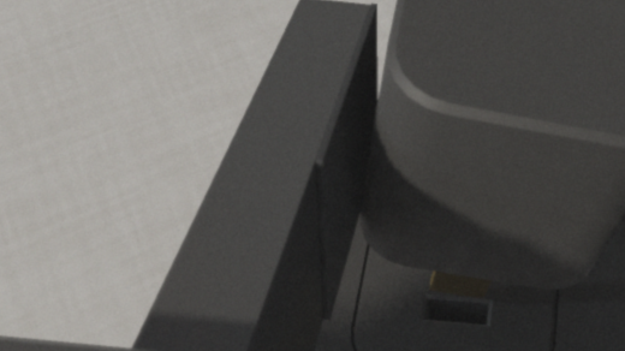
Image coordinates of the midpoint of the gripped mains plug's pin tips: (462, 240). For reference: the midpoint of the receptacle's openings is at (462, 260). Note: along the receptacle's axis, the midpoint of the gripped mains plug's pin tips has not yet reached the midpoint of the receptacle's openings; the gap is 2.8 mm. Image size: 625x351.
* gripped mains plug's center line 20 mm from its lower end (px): (494, 156)
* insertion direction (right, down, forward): [-0.05, 0.58, 0.82]
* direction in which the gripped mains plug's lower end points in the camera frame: [-0.23, 0.56, 0.80]
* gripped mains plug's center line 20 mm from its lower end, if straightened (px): (459, 153)
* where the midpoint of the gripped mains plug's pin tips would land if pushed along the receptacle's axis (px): (463, 250)
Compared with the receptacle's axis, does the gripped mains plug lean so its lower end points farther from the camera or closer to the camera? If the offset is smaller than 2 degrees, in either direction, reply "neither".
neither
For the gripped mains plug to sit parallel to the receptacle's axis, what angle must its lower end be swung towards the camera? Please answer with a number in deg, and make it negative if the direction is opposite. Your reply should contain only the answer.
+1
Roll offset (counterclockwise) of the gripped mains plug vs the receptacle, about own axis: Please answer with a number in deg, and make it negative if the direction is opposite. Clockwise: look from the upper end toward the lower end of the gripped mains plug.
0
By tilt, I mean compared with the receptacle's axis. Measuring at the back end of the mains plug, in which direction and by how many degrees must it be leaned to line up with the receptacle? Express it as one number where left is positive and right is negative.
+10°
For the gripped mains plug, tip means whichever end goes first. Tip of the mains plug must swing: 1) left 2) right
2
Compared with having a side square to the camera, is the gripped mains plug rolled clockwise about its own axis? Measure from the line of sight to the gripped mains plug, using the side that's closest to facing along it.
no
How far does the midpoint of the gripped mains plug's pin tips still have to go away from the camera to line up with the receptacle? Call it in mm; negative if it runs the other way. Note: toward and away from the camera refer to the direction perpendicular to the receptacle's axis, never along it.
-1
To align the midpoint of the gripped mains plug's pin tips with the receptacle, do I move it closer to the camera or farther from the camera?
closer
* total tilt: 10 degrees
